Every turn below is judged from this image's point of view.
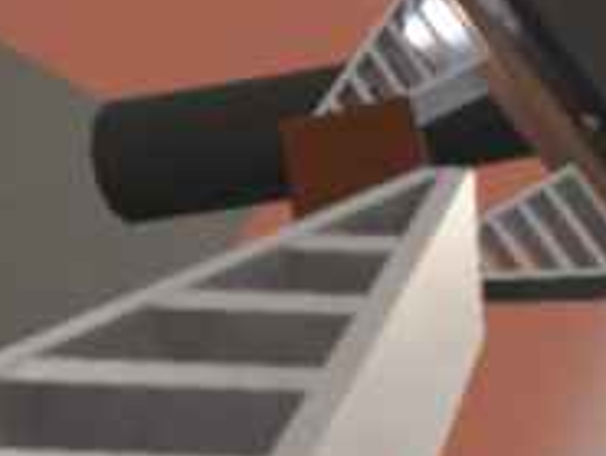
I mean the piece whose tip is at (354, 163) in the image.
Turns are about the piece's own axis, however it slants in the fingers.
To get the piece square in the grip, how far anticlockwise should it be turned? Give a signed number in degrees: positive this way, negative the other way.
19
